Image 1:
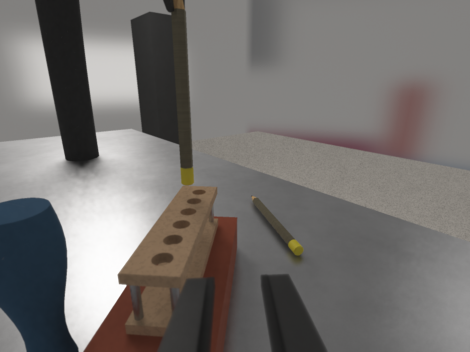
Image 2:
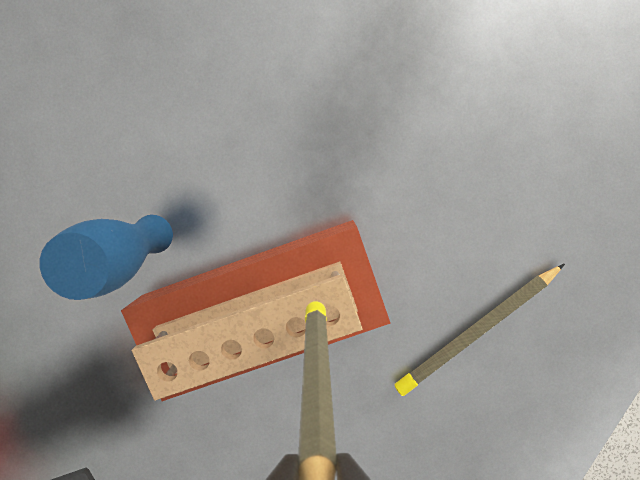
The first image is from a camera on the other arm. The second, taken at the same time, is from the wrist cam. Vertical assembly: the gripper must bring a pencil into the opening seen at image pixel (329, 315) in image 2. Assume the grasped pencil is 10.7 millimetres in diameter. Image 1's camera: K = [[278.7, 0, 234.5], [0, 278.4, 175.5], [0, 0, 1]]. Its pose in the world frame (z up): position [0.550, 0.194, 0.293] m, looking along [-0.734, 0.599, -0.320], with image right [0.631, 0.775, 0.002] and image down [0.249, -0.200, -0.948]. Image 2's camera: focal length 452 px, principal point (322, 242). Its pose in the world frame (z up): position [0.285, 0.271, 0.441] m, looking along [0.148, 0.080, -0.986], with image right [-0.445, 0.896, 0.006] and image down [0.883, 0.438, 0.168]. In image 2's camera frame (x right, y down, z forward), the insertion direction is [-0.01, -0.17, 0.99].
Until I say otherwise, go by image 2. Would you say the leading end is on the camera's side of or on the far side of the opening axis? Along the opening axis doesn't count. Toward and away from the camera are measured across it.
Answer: Camera's side

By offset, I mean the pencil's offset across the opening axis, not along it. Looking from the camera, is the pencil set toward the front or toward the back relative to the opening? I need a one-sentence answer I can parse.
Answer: It is set toward the front.

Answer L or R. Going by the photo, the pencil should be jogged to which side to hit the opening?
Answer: R

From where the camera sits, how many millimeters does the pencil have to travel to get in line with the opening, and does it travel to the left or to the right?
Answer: 7 mm, to the right

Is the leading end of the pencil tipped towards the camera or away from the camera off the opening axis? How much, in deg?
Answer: 0°

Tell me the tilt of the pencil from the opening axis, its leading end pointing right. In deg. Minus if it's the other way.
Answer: -1
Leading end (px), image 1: (187, 183)
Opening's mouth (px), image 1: (199, 192)
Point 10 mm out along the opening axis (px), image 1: (198, 181)
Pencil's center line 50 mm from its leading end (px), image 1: (184, 124)
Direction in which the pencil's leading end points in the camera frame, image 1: [0.00, 0.95, 0.31]
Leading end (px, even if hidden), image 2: (315, 310)
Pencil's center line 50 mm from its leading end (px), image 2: (315, 347)
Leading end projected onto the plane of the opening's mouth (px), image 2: (315, 305)
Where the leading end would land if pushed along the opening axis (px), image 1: (188, 193)
